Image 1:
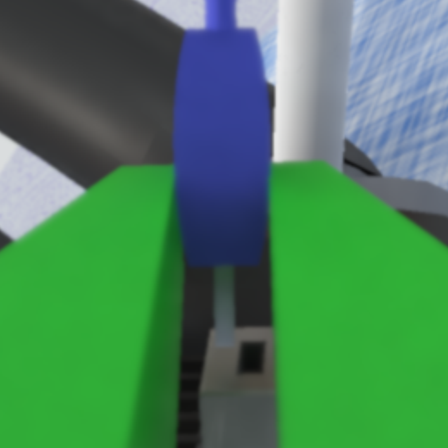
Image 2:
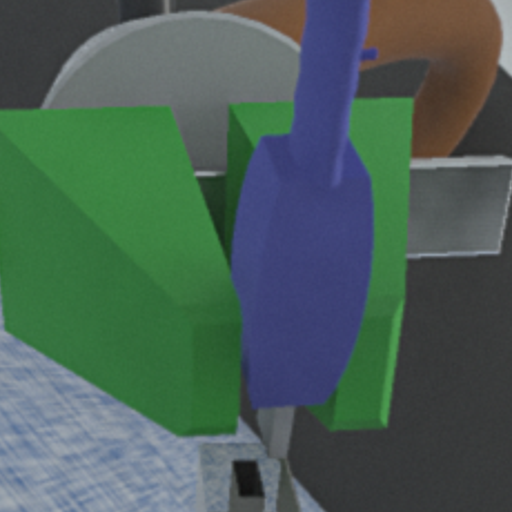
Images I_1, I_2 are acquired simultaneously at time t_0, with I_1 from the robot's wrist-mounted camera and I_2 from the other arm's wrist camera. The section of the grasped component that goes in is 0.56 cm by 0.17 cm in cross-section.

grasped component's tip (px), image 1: [224, 338]
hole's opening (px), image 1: [251, 357]
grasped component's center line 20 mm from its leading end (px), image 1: [222, 126]
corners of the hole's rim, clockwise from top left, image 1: [240, 341], [266, 340], [263, 373], [236, 374]
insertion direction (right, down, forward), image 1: [0.04, 0.95, 0.30]
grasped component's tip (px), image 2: [271, 438]
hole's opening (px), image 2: [248, 477]
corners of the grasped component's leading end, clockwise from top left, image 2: [257, 418], [274, 417], [286, 458], [268, 460]
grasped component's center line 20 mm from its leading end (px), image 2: [297, 264]
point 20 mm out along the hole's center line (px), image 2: [267, 283]
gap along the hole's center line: 3.2 mm
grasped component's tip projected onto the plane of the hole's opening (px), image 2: [268, 465]
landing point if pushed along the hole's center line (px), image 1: [226, 369]

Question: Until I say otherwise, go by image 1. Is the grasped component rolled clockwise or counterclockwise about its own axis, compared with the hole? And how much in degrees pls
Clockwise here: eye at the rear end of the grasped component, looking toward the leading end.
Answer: counterclockwise, 5°

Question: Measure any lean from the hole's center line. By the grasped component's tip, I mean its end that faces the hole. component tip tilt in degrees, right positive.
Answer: -3

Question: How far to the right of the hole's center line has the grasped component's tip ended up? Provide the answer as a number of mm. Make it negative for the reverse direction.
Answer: -2.4

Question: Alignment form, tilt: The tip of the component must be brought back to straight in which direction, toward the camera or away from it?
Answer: The tip must be brought back 13° away from the camera.

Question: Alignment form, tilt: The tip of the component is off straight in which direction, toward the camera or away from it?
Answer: The tip is off straight by 13° toward the camera.

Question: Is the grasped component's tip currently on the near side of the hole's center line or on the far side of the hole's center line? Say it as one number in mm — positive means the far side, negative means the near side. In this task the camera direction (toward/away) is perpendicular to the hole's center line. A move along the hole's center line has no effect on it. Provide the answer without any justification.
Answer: -2.0

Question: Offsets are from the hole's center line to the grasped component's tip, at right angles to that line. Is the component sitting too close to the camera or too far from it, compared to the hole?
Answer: Too close

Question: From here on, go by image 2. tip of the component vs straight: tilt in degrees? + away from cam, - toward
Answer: +14°

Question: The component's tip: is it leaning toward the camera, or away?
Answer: away

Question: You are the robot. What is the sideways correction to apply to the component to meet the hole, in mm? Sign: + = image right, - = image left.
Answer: -1.8 mm

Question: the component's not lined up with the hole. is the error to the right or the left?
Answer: to the right
